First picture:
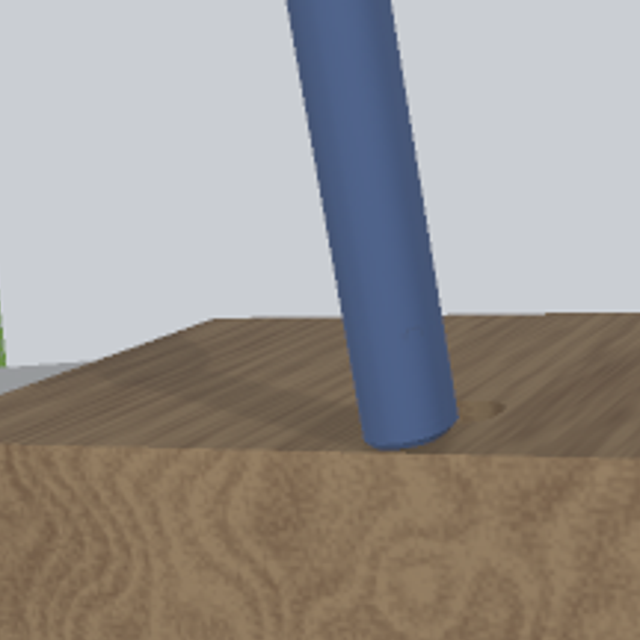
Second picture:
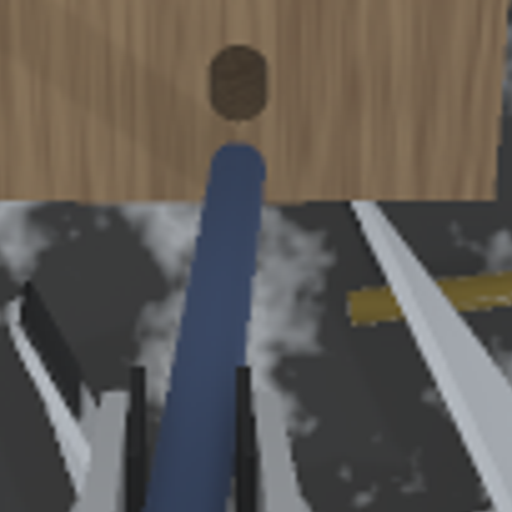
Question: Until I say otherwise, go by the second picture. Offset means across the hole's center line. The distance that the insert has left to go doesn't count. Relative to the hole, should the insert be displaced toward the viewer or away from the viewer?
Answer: Toward the viewer

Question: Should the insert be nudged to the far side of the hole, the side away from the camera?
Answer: No

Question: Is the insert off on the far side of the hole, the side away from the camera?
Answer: Yes

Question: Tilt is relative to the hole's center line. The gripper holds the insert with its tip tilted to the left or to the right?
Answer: The tip is tilted to the right.

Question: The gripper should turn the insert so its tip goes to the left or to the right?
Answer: So the tip goes to the left.

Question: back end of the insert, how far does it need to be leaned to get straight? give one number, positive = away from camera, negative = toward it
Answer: -3°

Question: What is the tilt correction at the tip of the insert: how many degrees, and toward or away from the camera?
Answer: 3° away from the camera

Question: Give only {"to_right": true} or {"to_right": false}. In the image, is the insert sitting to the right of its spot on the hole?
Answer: {"to_right": false}

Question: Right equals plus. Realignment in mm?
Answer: 1 mm

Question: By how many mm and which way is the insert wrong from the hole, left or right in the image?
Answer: 1 mm left
